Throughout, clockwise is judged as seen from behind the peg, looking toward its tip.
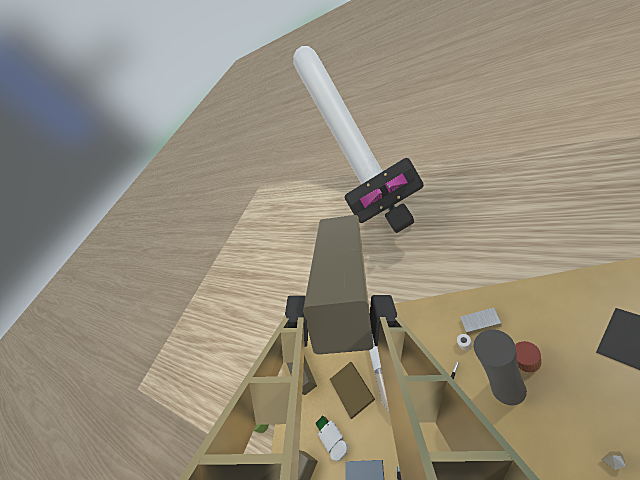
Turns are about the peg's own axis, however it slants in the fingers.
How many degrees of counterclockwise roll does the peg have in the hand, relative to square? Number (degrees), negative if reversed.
10
